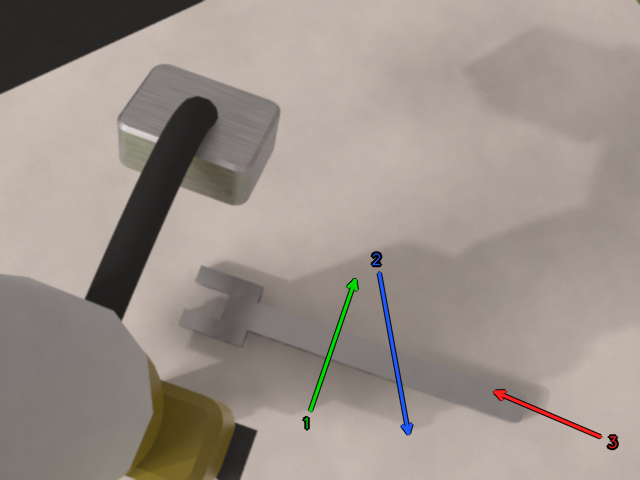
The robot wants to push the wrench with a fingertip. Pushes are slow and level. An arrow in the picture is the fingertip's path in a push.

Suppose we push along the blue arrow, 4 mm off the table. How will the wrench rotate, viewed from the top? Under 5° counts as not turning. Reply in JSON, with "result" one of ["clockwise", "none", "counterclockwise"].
{"result": "clockwise"}
